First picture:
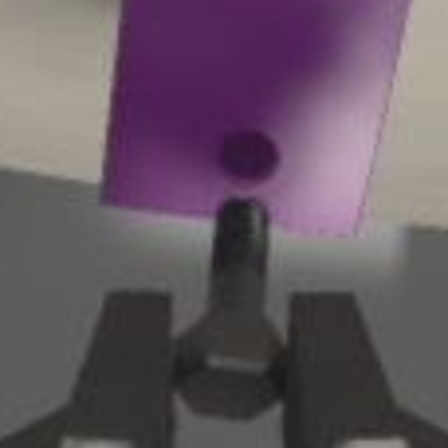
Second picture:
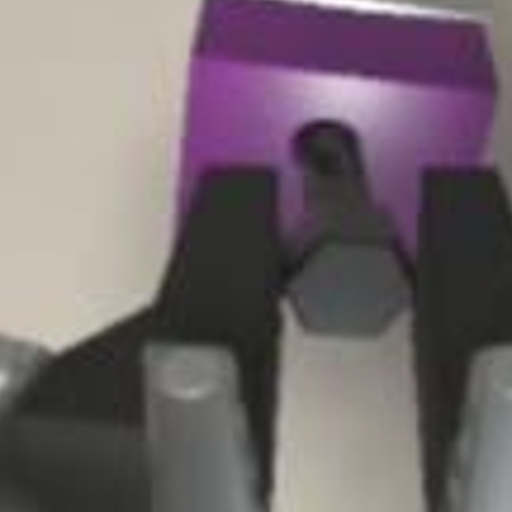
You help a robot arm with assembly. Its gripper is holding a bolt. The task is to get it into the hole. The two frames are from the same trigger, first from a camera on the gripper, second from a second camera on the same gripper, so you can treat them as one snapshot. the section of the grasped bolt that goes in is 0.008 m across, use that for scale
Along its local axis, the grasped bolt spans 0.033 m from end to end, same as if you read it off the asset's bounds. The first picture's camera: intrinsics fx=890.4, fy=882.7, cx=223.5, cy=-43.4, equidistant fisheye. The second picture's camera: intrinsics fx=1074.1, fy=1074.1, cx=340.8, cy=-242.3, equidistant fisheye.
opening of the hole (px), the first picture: (247,158)
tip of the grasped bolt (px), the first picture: (243,214)
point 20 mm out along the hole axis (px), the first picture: (250,228)
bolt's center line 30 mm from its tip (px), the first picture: (230,377)
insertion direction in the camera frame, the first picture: [0.00, -0.25, 0.97]
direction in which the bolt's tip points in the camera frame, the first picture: [0.07, -0.44, 0.90]
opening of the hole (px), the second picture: (325,147)
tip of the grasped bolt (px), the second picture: (330,154)
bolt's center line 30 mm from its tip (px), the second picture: (348,277)
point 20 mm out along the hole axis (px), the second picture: (323,244)
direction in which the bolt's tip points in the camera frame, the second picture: [-0.07, -0.07, 1.00]
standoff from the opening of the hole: 8.3 mm
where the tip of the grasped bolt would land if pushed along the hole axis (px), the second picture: (331,117)
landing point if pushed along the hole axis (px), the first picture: (241,187)

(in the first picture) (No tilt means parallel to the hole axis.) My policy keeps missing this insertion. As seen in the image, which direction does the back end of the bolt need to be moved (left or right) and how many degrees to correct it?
Right, 4 degrees

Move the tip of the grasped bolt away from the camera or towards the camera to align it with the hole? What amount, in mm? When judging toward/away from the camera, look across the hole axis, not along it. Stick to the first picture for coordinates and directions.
towards, 4.9 mm

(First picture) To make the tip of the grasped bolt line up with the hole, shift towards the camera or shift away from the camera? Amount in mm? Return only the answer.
towards, 4.9 mm

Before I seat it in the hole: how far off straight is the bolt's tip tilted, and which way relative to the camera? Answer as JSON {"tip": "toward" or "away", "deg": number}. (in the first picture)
{"tip": "toward", "deg": 11}

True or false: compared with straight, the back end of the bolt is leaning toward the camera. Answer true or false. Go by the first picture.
false

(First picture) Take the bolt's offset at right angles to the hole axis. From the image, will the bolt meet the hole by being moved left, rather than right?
No
